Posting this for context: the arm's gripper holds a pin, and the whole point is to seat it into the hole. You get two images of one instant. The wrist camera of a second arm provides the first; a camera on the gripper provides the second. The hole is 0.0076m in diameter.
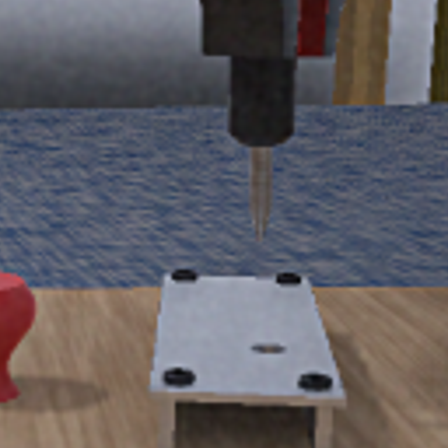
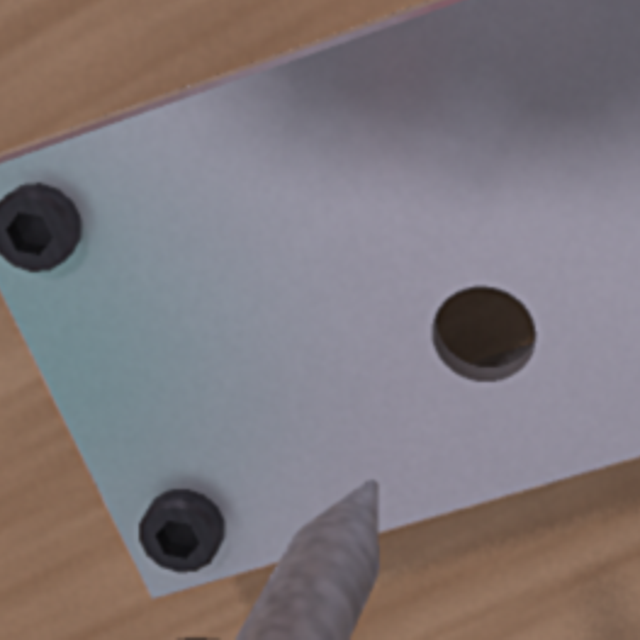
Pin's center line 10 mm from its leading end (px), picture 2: [317, 593]
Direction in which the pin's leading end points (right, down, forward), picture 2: [0.17, -0.26, 0.95]
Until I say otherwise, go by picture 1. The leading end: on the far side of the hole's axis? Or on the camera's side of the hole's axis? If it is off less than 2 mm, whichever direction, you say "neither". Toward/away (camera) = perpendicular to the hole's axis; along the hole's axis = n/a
Camera's side
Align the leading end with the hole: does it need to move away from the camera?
Yes
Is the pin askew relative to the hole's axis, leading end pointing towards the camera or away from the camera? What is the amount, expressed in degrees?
5° away
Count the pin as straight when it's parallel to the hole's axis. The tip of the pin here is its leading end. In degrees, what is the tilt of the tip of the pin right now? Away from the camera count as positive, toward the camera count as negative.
+5°
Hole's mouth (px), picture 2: [483, 334]
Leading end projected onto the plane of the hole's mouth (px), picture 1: [254, 351]
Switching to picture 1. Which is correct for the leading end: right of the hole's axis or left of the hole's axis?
Left
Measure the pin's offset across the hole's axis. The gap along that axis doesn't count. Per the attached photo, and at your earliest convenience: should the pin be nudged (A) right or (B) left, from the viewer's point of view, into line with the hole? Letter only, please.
A
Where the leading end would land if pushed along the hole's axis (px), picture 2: [429, 308]
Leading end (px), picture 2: [372, 484]
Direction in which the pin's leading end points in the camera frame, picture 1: [0.04, 0.93, 0.36]
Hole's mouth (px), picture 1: [269, 348]
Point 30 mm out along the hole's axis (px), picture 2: [423, 594]
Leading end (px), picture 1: [259, 242]
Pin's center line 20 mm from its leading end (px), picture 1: [261, 144]
